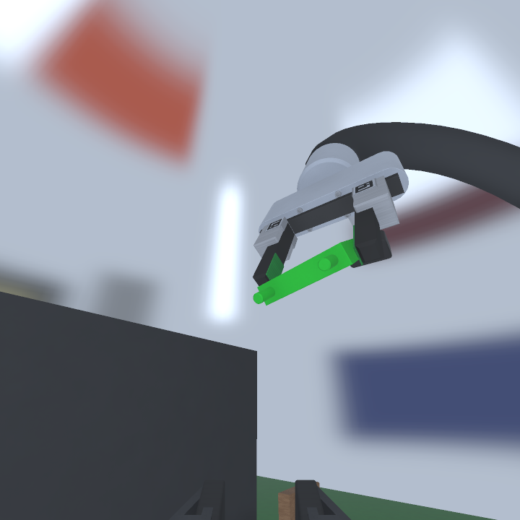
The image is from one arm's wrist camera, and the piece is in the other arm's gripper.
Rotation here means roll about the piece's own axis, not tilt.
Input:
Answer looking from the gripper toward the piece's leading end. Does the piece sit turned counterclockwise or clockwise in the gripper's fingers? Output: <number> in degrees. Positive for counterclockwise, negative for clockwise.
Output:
-10.4
